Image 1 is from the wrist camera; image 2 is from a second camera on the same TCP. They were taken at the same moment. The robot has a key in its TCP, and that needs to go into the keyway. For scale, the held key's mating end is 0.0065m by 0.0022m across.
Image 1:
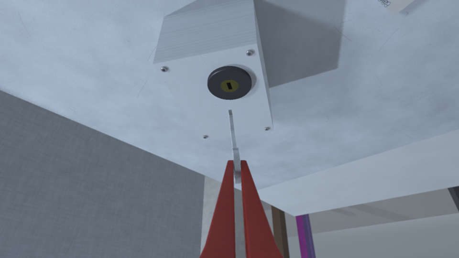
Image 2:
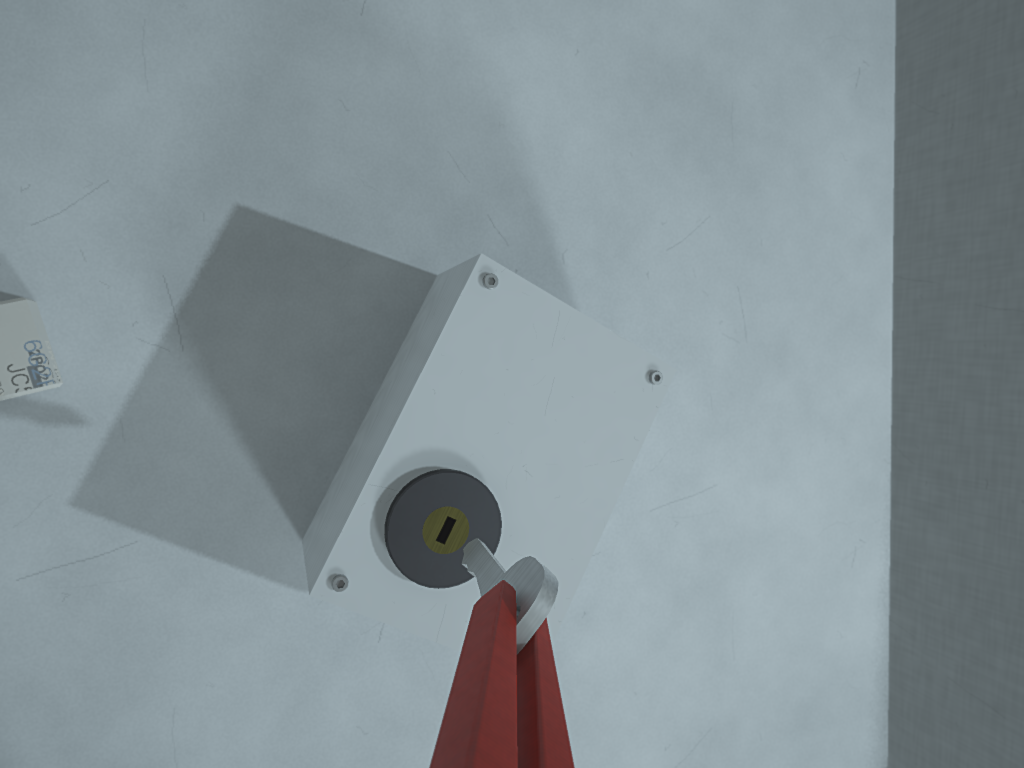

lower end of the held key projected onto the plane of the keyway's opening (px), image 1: (230, 86)
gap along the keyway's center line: 21.0 mm
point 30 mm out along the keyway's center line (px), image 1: (229, 121)
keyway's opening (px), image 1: (229, 85)
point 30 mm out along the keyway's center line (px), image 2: (479, 564)
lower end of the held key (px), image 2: (469, 548)
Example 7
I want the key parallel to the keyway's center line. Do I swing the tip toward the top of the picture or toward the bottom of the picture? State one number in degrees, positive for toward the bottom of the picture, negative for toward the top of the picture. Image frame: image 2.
-1
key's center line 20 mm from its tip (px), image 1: (232, 135)
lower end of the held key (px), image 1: (230, 110)
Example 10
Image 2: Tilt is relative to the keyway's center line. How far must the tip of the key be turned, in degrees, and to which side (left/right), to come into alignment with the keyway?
6 degrees, left
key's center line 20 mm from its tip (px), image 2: (486, 574)
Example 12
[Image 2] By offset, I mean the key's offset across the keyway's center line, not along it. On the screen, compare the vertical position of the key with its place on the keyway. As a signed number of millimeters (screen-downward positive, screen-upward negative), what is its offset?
-0.9 mm
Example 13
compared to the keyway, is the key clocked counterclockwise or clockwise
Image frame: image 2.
clockwise
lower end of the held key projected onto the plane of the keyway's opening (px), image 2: (447, 526)
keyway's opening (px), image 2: (446, 530)
